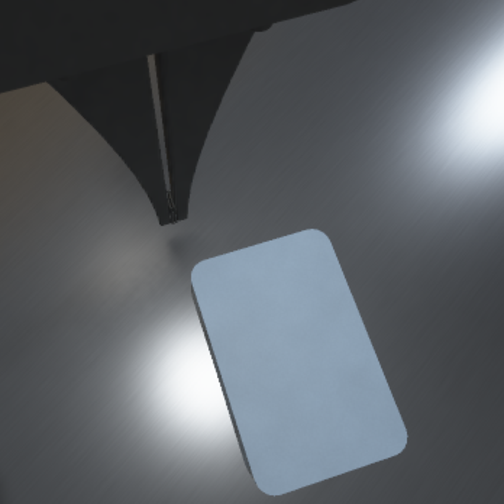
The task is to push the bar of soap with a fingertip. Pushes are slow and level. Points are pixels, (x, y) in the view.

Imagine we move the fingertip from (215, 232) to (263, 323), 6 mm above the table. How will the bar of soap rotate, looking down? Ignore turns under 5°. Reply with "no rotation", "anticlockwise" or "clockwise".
no rotation
